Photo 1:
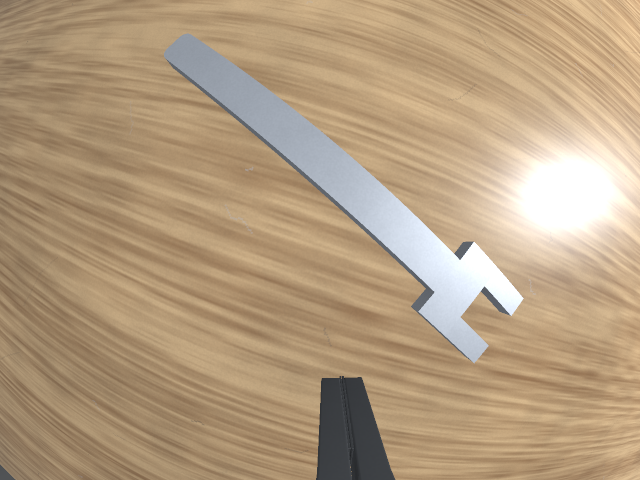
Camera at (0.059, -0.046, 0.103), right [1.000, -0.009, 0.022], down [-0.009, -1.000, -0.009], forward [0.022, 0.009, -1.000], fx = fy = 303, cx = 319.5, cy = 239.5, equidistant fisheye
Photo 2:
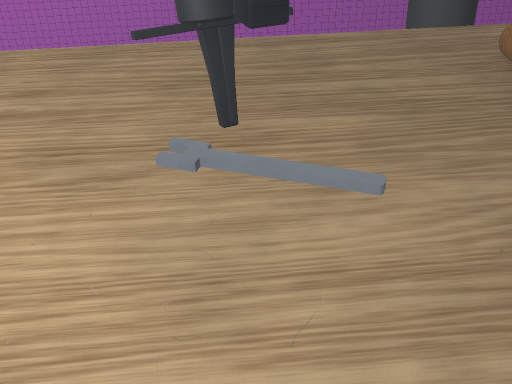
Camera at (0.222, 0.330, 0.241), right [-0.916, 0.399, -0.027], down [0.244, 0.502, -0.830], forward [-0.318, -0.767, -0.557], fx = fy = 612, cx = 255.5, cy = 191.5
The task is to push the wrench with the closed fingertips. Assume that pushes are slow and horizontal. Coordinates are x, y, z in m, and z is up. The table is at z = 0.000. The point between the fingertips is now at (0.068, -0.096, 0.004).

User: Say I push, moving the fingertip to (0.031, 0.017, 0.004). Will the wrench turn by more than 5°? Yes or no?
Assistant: Yes
